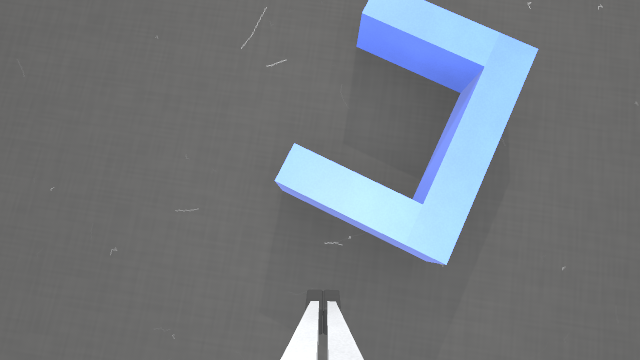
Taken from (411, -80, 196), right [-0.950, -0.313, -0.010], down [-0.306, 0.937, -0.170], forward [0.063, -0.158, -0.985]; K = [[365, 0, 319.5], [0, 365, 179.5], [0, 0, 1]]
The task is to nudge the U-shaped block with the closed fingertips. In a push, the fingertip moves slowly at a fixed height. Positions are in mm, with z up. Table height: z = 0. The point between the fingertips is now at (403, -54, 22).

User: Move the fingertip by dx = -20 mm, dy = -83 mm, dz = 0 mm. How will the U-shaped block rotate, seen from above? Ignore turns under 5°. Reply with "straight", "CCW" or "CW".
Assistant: straight
